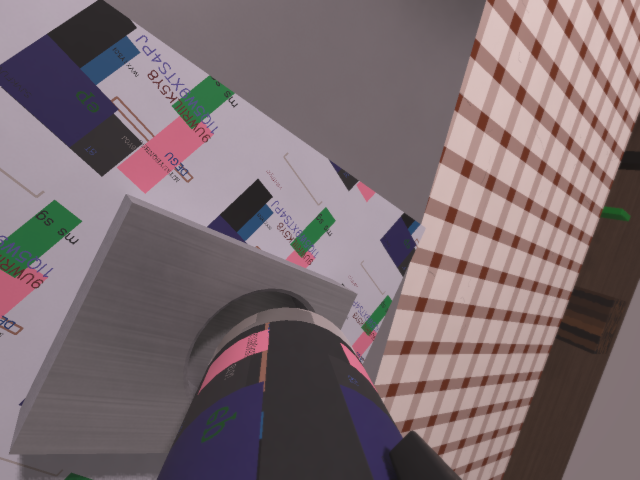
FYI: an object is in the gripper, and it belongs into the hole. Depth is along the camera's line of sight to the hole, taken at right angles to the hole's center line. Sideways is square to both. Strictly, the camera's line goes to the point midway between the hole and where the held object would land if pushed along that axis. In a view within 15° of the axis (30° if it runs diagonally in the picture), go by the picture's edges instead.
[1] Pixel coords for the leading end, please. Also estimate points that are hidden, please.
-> [284, 379]

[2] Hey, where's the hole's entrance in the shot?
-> [259, 357]

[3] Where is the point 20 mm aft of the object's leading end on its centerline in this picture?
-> [285, 409]

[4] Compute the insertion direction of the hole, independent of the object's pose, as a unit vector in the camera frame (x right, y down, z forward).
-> [-0.55, -0.23, 0.80]

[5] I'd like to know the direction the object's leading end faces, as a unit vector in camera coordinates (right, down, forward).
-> [-0.12, -0.08, 0.99]

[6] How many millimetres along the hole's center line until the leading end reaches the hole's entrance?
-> 20 mm

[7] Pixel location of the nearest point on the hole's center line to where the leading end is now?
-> [281, 384]

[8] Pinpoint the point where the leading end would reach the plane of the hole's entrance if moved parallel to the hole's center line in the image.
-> [263, 352]

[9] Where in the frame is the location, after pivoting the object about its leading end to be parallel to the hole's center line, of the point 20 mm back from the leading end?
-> [312, 413]

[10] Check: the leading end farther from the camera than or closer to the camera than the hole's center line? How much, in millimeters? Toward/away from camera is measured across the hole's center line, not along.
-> 1 mm closer

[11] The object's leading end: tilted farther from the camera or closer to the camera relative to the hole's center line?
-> farther

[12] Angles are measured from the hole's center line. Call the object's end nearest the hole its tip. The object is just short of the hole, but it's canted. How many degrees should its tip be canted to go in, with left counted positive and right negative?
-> +16°

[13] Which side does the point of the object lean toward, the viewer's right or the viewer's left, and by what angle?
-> The viewer's right, 16°
